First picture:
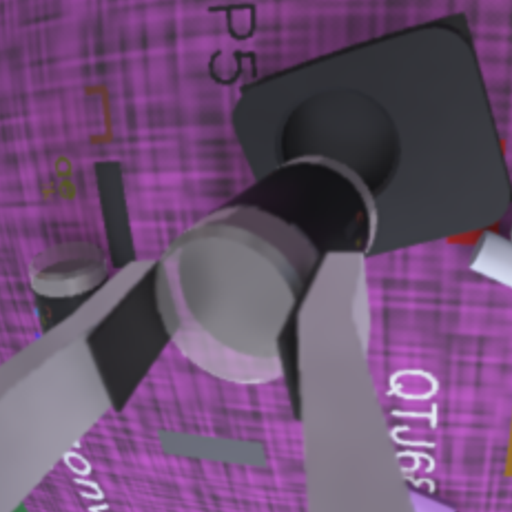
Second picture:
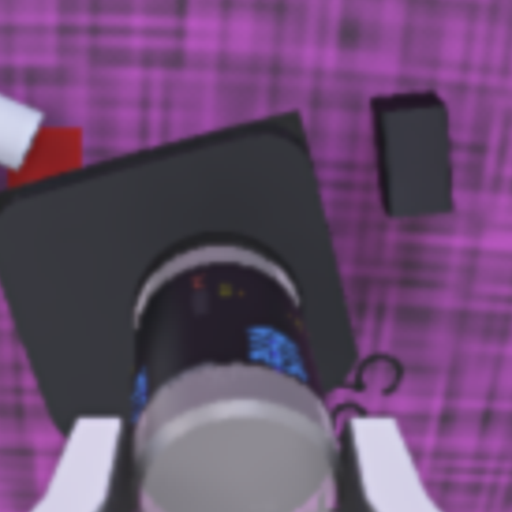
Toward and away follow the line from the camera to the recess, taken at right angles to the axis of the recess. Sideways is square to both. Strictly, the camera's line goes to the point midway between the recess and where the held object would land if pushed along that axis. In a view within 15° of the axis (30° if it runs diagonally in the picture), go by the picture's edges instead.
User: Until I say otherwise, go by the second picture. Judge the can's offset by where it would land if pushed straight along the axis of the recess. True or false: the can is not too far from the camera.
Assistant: True
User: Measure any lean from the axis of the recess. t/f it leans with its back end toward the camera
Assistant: false
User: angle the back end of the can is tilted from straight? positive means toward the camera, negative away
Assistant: -6°
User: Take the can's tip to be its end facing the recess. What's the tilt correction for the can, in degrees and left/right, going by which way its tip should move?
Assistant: 4° right
